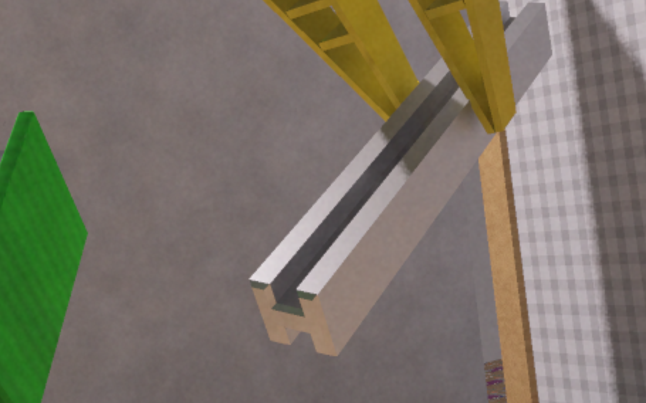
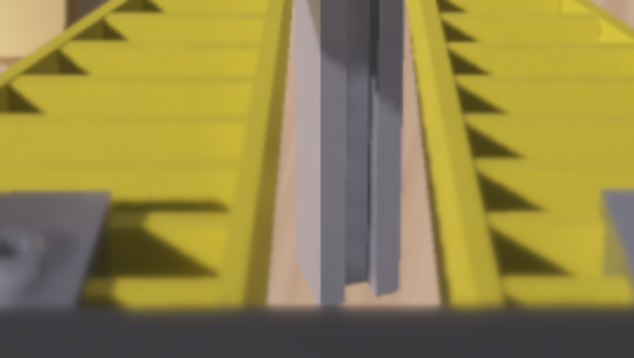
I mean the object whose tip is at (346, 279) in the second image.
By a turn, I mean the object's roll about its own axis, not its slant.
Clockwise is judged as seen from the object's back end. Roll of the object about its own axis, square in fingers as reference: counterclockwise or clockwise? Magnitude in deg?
18.8° counterclockwise
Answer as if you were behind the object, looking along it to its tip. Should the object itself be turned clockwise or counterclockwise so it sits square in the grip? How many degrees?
18.8° clockwise
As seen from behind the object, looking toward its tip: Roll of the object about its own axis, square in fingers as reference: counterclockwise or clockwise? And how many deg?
18.8° counterclockwise
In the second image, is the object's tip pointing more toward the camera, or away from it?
away
